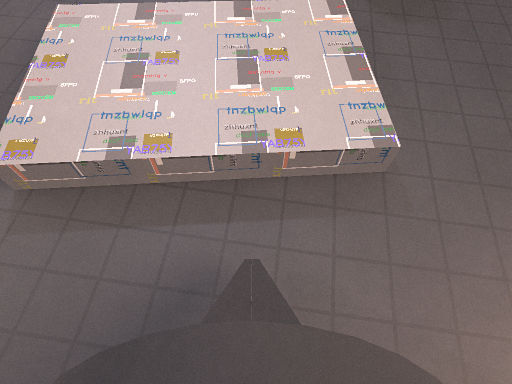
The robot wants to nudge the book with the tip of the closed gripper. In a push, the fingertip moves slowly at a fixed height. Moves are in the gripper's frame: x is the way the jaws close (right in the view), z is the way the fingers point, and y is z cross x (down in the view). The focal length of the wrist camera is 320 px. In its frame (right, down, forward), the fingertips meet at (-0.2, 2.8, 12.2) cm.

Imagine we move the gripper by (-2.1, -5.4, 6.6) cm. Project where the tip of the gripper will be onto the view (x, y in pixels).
(213, 102)

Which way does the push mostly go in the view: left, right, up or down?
up

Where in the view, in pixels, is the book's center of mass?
(204, 79)

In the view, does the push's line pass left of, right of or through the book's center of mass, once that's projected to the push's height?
Through it

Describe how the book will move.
It slides along with almost no turn.
